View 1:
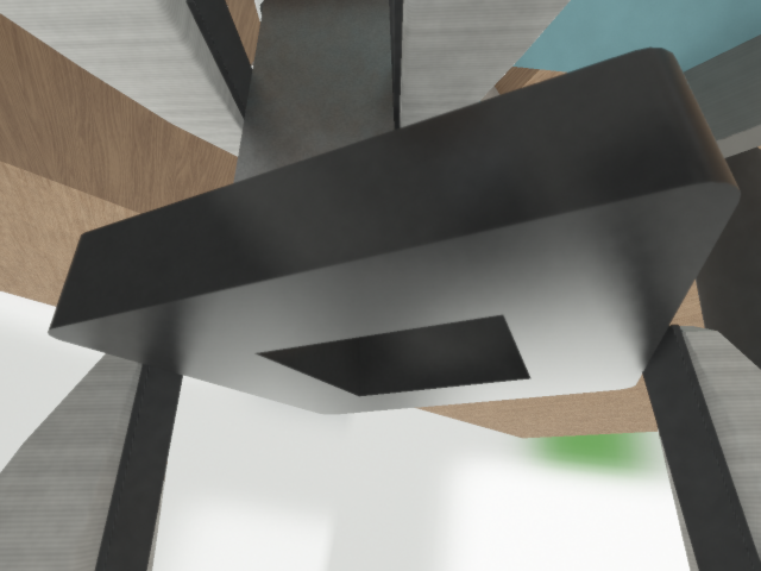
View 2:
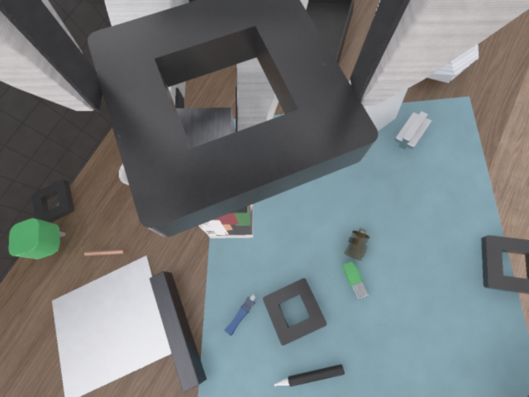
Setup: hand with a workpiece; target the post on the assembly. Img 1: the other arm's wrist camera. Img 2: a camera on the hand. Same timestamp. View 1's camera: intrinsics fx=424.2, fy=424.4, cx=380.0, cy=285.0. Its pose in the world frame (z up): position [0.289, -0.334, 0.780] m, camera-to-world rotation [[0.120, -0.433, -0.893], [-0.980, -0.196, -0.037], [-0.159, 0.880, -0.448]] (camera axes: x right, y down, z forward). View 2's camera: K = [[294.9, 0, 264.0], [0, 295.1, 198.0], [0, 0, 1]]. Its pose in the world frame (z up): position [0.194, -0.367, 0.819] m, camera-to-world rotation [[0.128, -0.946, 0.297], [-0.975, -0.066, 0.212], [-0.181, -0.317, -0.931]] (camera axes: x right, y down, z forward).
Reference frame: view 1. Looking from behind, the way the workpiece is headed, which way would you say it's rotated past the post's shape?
Counterclockwise.

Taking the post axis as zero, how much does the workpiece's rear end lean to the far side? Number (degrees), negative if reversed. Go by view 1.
0

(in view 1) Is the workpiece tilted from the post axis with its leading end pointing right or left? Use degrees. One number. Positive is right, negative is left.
0

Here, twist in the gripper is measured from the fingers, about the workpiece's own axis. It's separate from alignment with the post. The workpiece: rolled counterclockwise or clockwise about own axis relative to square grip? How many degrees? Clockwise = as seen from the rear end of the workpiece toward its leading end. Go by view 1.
21 degrees counterclockwise

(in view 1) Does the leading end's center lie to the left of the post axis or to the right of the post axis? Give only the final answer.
right

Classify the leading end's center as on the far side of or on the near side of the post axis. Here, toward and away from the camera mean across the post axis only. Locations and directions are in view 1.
near side

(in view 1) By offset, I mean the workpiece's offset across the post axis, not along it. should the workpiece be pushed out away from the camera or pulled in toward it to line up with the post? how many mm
pushed out away from the camera, 2.6 mm
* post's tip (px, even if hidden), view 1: (325, 228)
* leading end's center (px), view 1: (406, 290)
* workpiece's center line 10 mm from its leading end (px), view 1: (409, 363)
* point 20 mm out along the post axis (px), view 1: (319, 359)
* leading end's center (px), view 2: (229, 109)
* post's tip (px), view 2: (196, 137)
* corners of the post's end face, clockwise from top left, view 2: (164, 108), (231, 107), (229, 168), (158, 170)
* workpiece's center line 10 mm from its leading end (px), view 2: (224, 84)
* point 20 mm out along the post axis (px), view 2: (176, 95)
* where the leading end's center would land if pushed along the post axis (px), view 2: (233, 131)
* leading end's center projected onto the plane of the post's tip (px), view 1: (402, 219)

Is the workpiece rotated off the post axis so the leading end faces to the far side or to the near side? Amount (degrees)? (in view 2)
0 degrees
